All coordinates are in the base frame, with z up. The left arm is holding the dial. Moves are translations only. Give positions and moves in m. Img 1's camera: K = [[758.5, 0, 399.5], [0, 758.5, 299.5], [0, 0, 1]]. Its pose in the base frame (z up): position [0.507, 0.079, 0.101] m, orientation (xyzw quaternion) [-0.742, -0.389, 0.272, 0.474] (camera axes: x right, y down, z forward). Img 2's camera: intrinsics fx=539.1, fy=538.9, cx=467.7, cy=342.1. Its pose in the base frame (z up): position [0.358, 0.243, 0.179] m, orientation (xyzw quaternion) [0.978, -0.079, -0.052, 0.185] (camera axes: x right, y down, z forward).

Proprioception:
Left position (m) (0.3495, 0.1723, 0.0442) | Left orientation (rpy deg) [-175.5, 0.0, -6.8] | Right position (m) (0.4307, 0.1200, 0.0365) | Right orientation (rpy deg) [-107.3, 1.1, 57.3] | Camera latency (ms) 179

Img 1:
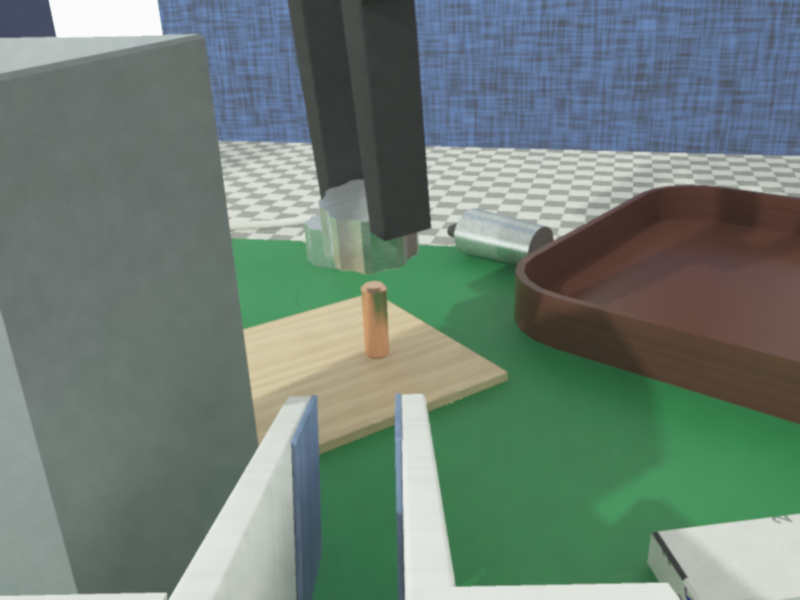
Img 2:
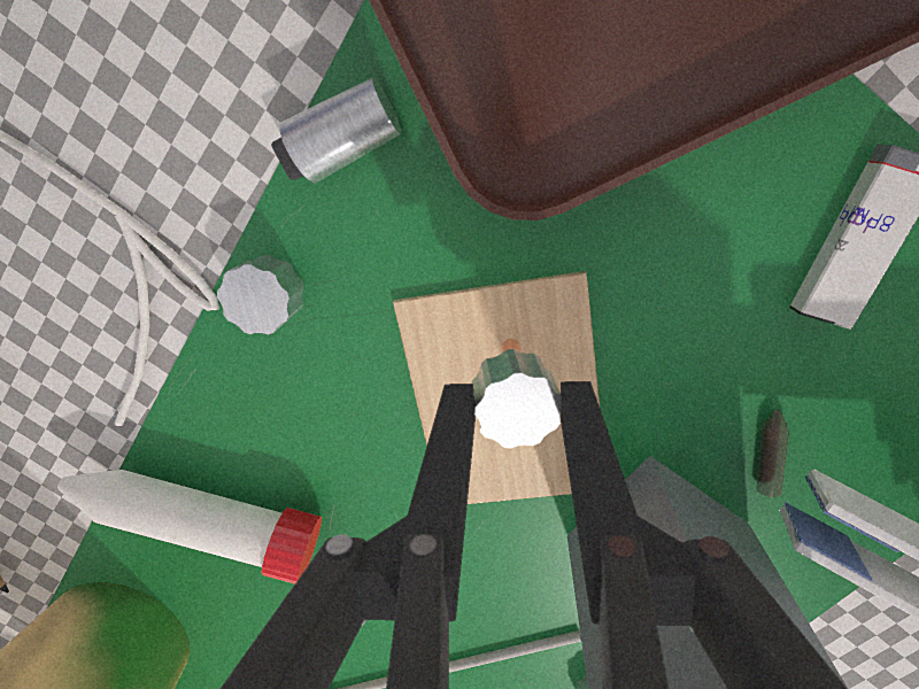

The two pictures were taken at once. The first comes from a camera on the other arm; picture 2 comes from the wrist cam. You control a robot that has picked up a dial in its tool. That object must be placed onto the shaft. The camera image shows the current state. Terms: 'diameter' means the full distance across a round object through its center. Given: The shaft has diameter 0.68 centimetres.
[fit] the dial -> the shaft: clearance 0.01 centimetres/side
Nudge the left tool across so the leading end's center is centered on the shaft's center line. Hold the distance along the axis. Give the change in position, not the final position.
(-0.0001, 0.0000, 0.0000)
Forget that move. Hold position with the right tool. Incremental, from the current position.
(0.0000, 0.0000, 0.0000)
